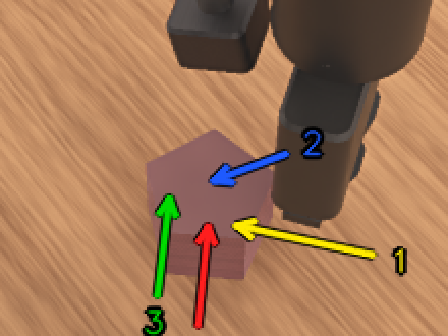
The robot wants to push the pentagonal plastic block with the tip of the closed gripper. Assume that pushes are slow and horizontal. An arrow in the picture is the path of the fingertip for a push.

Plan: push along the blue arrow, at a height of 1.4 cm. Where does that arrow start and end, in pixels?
From (286, 153) to (214, 180)

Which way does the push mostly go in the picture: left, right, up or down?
left

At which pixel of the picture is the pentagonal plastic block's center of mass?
(208, 208)

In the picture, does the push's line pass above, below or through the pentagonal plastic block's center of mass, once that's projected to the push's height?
Above it

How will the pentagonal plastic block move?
It slides, and turns counterclockwise by about 25° (seen from above).
